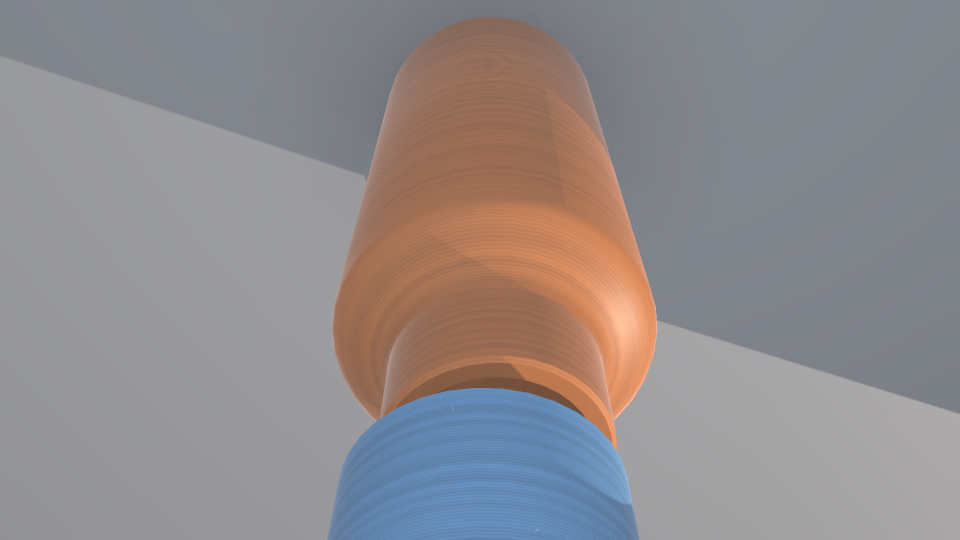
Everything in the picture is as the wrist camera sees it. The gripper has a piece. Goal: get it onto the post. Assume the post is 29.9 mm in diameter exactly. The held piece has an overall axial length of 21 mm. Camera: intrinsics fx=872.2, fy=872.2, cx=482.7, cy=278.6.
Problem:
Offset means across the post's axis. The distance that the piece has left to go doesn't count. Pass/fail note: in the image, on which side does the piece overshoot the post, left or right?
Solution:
Left
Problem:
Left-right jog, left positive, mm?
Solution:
-2 mm
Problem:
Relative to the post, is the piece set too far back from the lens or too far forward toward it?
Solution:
Too far back from the lens, 1 mm.
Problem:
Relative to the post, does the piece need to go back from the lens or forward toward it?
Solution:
Forward toward the lens, 1 mm.
